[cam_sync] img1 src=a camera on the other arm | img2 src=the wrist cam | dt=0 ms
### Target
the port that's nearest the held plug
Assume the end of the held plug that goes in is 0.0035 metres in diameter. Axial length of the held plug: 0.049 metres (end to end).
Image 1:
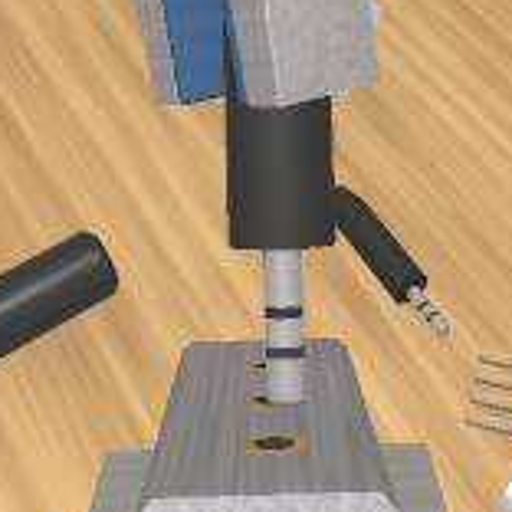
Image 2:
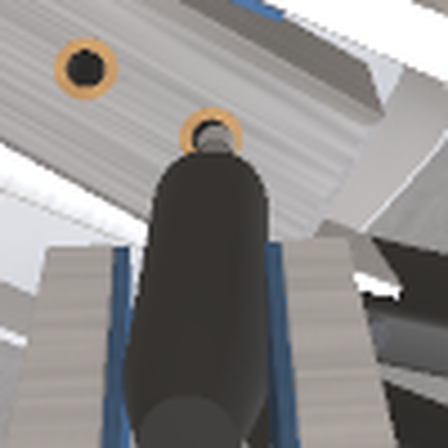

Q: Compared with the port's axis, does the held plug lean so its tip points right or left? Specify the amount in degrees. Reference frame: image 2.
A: 3° right
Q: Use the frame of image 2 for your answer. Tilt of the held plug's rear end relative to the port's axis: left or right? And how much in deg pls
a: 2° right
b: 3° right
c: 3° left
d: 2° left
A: c
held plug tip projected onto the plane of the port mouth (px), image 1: (287, 442)
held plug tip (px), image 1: (286, 404)
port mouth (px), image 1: (274, 443)
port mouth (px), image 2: (210, 138)
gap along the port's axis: 3 mm
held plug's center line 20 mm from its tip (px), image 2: (207, 236)
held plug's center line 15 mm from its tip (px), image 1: (281, 233)
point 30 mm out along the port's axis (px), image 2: (216, 295)
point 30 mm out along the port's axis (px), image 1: (268, 104)
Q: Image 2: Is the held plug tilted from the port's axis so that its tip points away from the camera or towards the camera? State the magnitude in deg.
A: 1° away
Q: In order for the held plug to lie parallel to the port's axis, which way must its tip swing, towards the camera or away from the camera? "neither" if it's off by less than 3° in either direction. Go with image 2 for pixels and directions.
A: neither
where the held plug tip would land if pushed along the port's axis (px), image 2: (216, 127)
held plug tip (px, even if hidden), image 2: (216, 141)
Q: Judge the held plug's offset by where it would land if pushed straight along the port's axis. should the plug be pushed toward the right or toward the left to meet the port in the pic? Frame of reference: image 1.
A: toward the left
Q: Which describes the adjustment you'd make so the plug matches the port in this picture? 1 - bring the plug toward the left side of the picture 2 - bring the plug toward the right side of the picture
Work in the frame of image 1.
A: 1
